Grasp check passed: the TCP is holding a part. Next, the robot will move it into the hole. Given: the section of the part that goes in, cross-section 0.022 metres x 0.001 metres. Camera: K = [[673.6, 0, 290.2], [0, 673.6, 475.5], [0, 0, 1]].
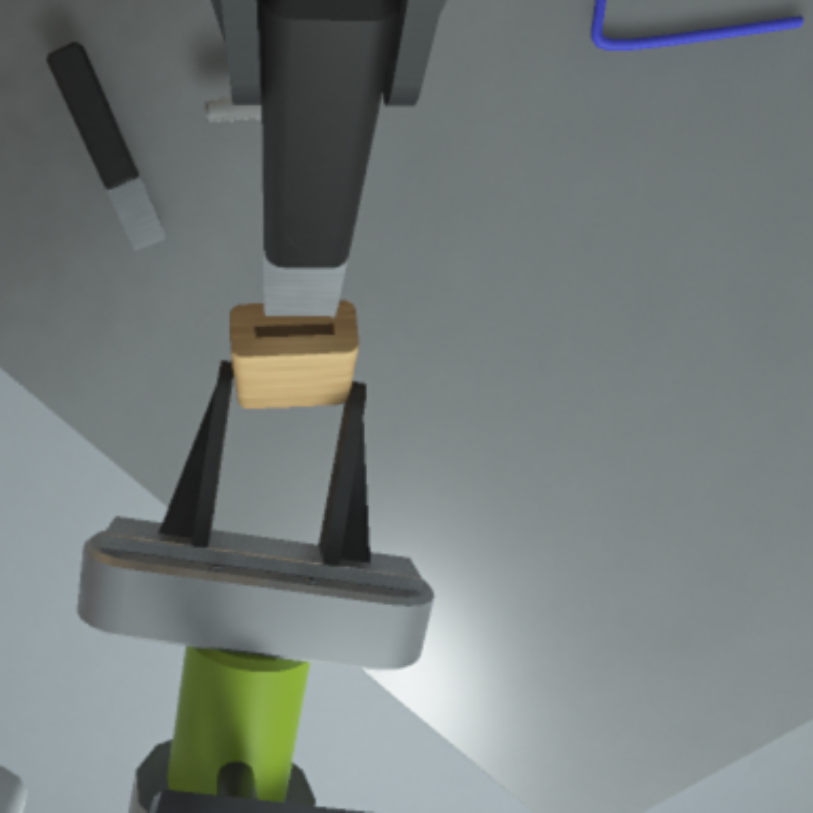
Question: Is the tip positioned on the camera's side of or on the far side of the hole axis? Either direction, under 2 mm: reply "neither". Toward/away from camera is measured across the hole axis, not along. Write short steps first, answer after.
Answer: Tip at (300, 315), hole at (294, 330)
Gap along the axis ≈ 7.3 mm
Pushed straight in, it lands at (299, 328)
Its miss has a component of 2.0 px away from the camera
Scale that way ≈ 2.71 px/mm
Offset = 2.0 / 2.71 = 0.7 mm
Answer: neither
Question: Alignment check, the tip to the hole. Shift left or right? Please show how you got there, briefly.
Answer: Tip at (300, 315), hole at (294, 330)
Gap along the axis ≈ 7.3 mm
Pushed straight in, it lands at (299, 328)
Its miss has a component of 4.6 px right
Scale that way ≈ 3.15 px/mm
Offset = 4.6 / 3.15 = 1.5 mm
Answer: Left
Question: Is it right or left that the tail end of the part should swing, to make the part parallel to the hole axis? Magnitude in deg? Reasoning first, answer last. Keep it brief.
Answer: Tip at (300, 315)
50 mm back along its center line: (309, 216)
If it were straight, that would be at (305, 195)
The difference has a component of 4.8 px right
At about 4.22 px/mm, that's 4.8 / 4.22 = 1.1 mm
Its tail end leans asin(1.1 / 50) = 1° that way, so its tip points left
Answer: Left, 1°
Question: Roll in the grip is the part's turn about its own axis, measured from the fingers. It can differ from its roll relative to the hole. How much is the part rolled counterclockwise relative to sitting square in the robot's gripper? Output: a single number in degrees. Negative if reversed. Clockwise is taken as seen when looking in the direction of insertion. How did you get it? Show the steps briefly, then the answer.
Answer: Across its tip, its midline runs from (265, 314) to (334, 315)
Square in the fingers, that would run from (265, 314) to (334, 315)
So it's rolled about 0°
Answer: 0
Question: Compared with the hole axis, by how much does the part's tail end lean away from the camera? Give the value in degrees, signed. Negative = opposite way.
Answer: -6
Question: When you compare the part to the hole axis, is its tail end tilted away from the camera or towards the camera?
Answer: Towards
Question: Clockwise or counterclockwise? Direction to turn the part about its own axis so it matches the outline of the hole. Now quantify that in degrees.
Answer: Counterclockwise, 3°
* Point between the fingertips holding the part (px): (322, 89)
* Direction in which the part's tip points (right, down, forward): [-0.03, 0.24, 0.97]
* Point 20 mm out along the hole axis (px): (296, 292)
